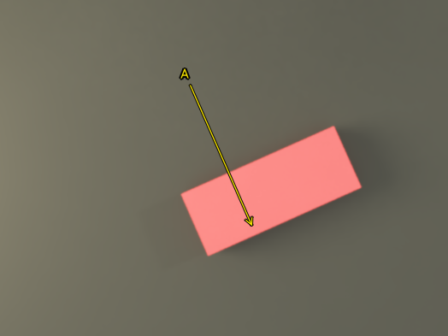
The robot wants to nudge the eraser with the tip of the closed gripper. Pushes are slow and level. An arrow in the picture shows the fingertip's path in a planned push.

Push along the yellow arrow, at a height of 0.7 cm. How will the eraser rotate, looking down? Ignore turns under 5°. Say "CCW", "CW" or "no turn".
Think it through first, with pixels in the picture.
The push goes from (190, 85) to (251, 224).
In the picture, it goes mostly down.
The center of mass is at (271, 189).
The push's line passes left of the center of mass.
Pushing down, left of the center of mass, turns it counterclockwise.
Answer: CCW
